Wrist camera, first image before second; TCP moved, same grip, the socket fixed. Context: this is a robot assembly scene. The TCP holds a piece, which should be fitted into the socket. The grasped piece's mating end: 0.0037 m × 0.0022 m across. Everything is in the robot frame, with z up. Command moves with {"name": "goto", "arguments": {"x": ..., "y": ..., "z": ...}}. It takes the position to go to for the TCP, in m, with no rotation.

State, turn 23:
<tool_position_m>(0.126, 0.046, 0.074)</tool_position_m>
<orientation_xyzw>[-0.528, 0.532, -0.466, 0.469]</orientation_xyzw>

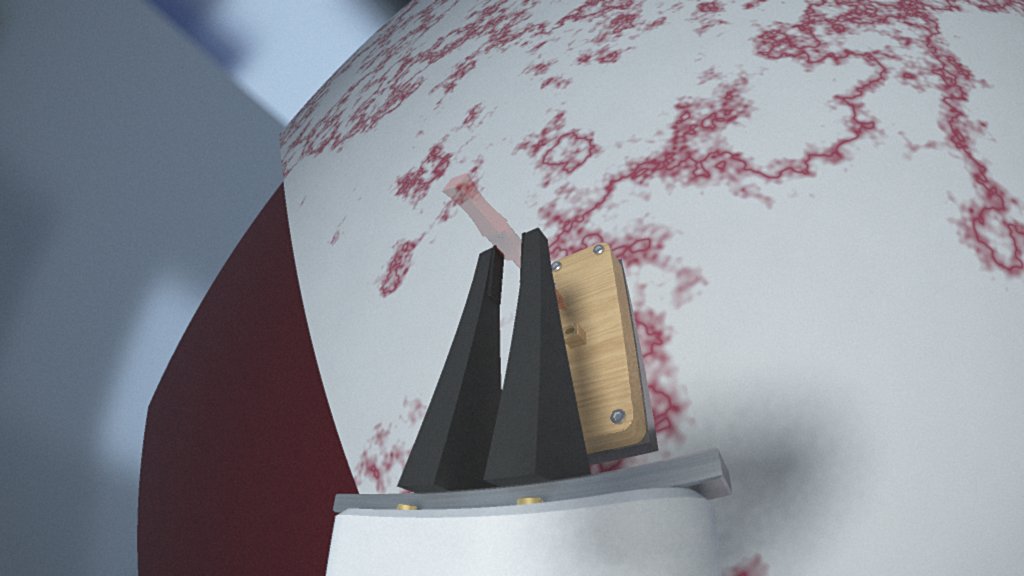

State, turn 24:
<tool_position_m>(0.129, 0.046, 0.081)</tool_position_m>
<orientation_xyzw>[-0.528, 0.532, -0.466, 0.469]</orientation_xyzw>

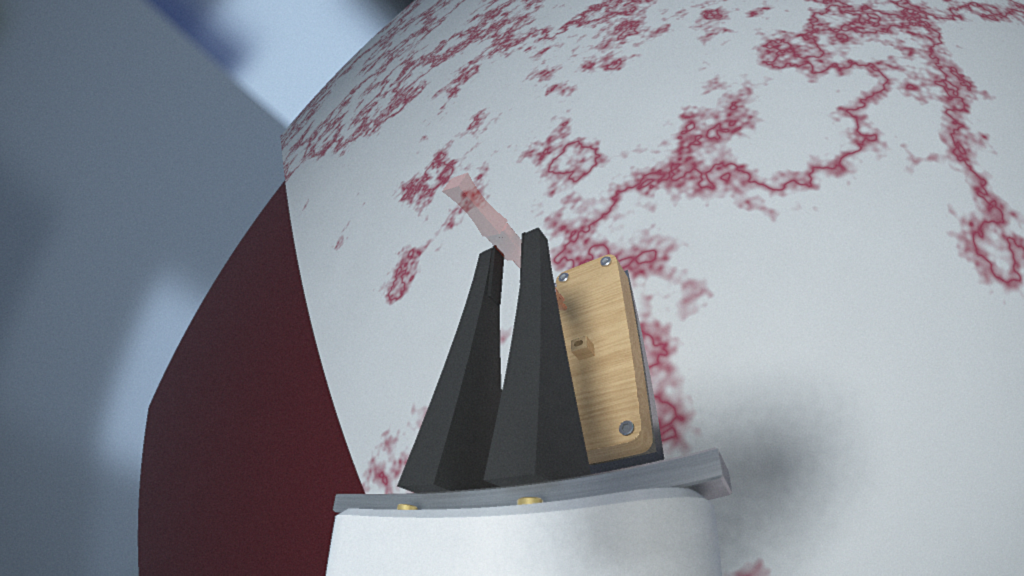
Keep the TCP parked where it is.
{"name": "goto", "arguments": {"x": 0.129, "y": 0.046, "z": 0.081}}
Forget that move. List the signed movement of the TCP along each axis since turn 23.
(0.003, 0.000, 0.007)
